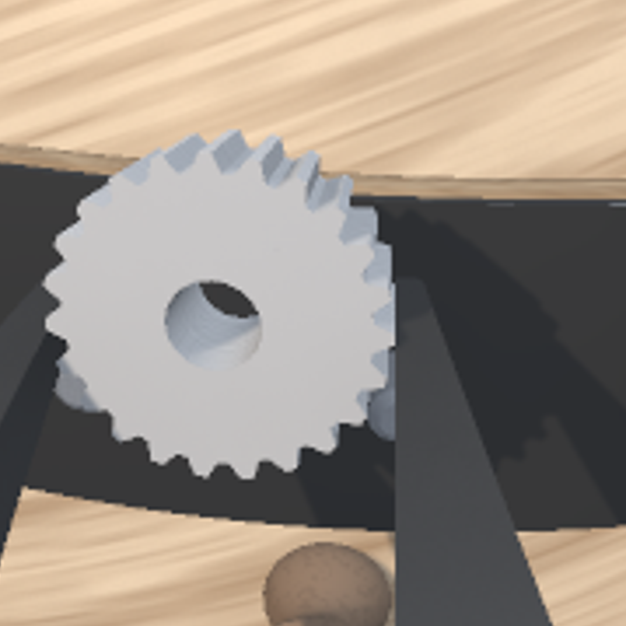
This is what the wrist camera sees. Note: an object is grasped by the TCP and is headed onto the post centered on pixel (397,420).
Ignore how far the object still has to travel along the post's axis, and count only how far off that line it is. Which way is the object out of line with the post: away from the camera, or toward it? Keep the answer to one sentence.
It is out of line toward the camera.
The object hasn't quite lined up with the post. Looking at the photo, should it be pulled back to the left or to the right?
It should be pulled back to the right.
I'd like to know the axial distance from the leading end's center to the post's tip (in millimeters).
13.3 mm
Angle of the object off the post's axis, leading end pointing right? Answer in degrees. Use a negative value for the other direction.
0
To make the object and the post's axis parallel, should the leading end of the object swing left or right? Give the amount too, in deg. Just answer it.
0°
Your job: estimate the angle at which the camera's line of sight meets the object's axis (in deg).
20°
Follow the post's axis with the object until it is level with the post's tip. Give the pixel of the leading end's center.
(252, 256)
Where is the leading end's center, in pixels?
(239, 279)
